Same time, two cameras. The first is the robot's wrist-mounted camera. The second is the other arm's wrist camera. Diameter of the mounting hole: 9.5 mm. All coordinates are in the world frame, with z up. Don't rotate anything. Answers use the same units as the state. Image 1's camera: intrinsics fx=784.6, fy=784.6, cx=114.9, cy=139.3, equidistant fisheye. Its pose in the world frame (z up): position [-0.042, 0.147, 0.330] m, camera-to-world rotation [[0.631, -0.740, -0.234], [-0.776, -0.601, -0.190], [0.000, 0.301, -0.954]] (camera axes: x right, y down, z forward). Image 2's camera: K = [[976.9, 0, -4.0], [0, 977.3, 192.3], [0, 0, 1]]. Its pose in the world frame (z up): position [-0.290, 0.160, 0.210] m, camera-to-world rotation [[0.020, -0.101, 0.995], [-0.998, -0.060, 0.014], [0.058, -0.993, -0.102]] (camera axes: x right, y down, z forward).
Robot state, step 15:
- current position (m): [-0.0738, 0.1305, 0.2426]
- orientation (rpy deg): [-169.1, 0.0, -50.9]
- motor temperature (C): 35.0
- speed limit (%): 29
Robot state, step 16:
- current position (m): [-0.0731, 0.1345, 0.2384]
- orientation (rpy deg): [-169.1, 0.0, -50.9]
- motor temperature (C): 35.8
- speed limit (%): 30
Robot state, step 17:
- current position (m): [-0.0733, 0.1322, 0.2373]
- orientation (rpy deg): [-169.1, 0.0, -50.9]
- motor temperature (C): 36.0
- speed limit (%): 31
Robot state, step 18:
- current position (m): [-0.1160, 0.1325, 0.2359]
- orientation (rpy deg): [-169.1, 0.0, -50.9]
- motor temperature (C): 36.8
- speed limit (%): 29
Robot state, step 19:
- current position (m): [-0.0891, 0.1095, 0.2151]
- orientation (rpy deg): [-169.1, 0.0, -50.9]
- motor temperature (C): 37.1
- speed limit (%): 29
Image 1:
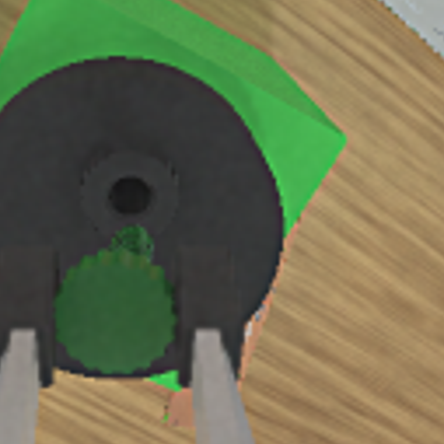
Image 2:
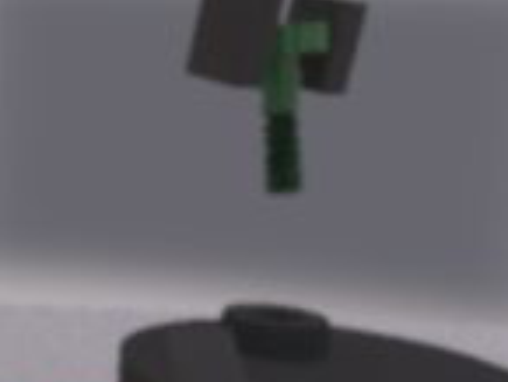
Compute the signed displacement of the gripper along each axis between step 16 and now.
[-0.0160, -0.0250, -0.0233]
